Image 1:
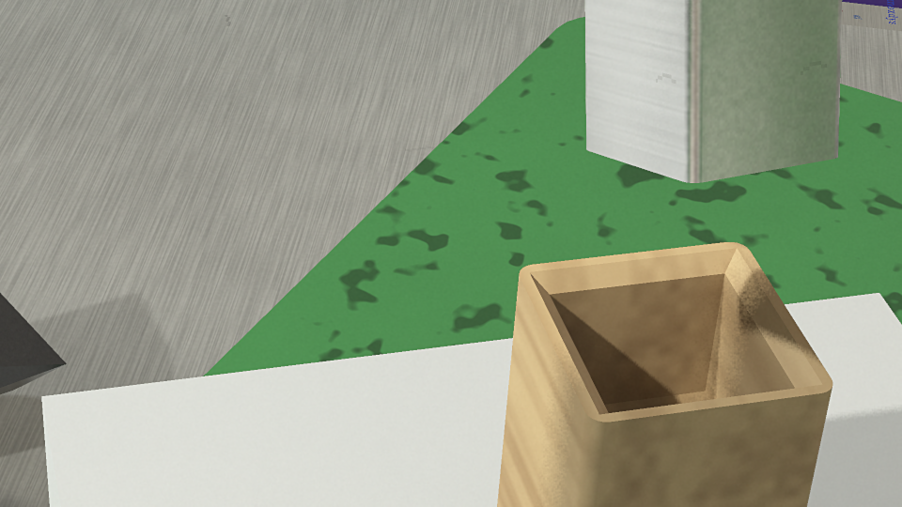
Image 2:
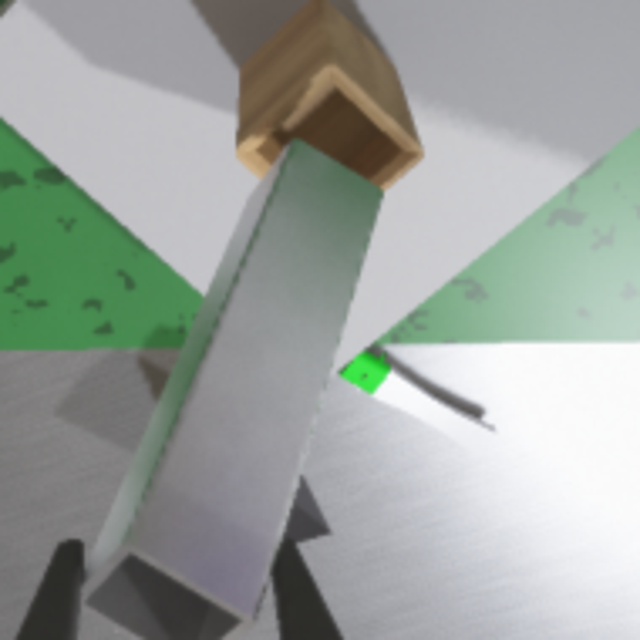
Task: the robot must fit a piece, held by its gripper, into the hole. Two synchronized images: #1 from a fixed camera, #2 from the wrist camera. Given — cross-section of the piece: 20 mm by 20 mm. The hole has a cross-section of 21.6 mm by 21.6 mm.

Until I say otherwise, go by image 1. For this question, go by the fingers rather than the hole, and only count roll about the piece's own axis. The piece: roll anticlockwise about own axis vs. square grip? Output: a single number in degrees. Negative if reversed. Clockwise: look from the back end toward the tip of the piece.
-26
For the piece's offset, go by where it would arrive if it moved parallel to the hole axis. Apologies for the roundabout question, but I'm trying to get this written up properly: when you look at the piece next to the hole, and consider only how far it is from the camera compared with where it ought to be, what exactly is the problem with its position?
It's too far from the camera
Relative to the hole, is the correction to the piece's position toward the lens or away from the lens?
Toward the lens
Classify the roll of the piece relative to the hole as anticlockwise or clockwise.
anticlockwise
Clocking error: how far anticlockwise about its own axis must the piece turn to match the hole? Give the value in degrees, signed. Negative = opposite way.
-15
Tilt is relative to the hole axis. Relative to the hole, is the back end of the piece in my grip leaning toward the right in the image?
No
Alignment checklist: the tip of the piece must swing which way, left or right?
left
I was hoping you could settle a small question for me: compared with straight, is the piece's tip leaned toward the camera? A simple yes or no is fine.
Yes
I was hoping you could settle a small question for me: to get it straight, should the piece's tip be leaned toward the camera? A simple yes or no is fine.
No
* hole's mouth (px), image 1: (671, 326)
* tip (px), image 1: (710, 152)
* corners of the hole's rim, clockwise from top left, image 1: (551, 280), (727, 259), (798, 375), (611, 400)
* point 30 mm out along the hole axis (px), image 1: (706, 98)
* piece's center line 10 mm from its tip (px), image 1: (711, 60)
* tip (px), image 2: (314, 197)
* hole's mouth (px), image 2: (329, 153)
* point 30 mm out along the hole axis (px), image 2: (337, 217)
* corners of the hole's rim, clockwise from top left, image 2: (254, 153), (330, 83), (405, 154), (327, 221)
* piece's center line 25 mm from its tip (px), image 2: (281, 285)
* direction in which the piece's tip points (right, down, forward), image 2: [0.34, -0.55, 0.76]
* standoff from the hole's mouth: 21.2 mm
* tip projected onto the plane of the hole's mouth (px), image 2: (309, 153)
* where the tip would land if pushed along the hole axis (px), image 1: (686, 309)
